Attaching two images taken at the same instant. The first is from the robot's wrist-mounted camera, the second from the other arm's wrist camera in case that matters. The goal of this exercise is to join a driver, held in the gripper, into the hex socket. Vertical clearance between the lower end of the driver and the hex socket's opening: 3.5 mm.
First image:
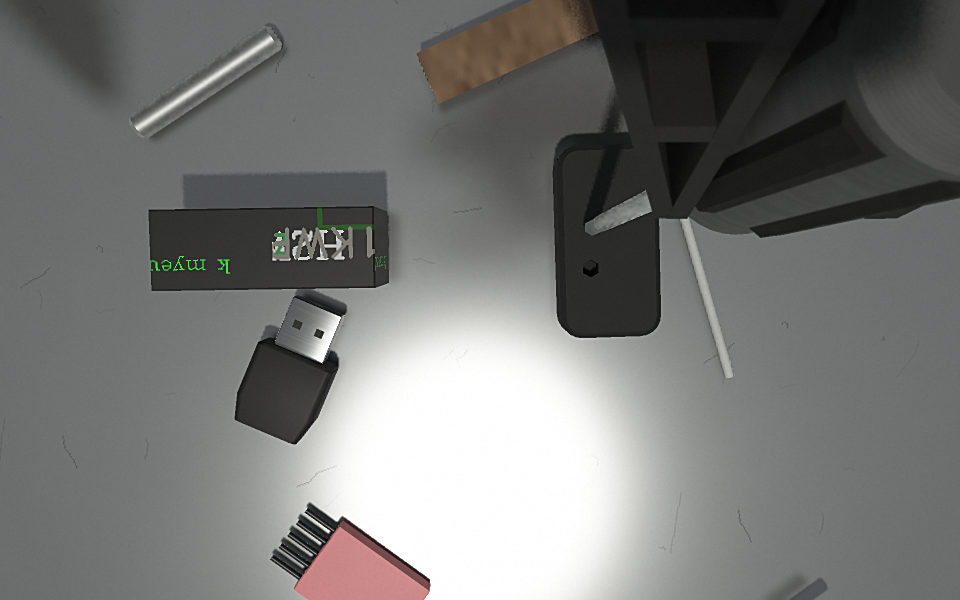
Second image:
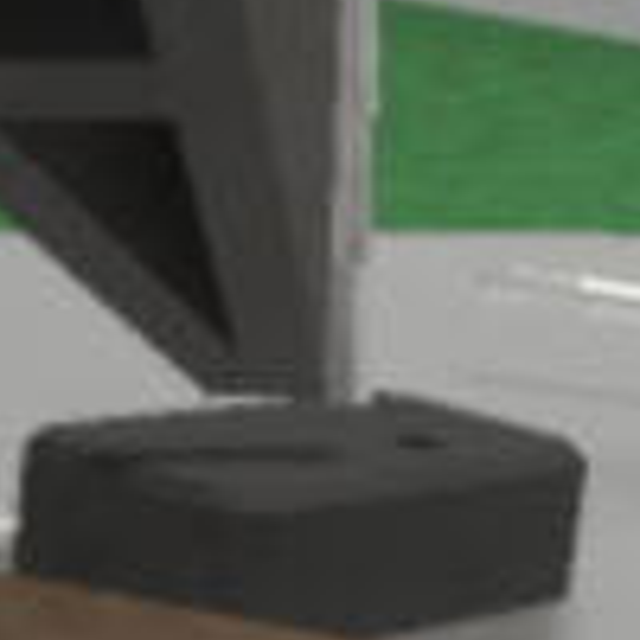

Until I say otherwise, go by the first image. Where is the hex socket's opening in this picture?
(590, 268)
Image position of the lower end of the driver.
(591, 227)
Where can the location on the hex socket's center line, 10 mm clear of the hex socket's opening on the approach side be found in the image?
(596, 269)
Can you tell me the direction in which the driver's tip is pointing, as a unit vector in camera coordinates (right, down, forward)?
[-0.08, 0.01, 1.00]
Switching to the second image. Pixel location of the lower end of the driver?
(345, 404)
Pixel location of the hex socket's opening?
(417, 443)
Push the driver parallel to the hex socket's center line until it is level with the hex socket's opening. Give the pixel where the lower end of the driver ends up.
(339, 453)
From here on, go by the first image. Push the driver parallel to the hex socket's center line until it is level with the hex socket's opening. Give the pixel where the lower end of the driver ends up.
(589, 228)
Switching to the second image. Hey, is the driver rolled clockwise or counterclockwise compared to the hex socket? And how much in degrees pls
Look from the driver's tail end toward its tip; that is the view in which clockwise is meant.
clockwise, 2 degrees
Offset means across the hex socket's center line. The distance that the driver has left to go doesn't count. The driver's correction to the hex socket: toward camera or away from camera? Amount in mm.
Away from camera, 7 mm.
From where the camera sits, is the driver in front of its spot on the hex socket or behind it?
in front
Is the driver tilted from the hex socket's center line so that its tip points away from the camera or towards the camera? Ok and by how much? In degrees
0 degrees
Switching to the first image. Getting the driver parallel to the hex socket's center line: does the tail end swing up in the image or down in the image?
down
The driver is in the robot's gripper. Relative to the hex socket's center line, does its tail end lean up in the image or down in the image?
up
